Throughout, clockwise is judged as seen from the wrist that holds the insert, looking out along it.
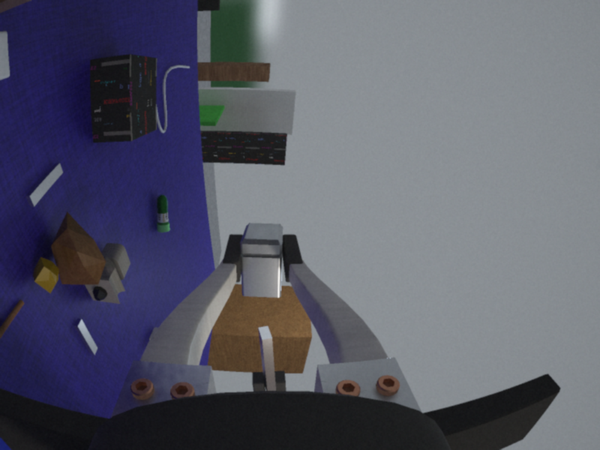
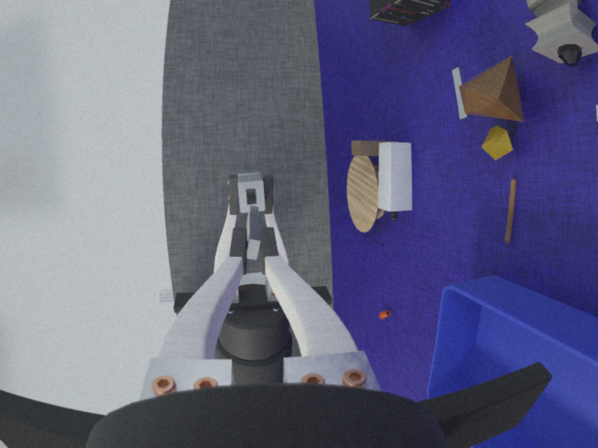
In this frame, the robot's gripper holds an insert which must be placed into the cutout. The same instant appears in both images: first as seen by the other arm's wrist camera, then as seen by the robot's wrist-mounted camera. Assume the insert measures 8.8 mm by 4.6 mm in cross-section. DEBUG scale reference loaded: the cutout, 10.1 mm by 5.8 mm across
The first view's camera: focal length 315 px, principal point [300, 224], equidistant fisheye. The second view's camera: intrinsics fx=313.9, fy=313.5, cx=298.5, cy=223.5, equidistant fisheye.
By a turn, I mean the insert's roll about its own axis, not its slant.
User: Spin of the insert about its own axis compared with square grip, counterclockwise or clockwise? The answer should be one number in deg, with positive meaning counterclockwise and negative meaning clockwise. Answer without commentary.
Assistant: -12
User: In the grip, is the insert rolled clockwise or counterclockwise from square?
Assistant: clockwise
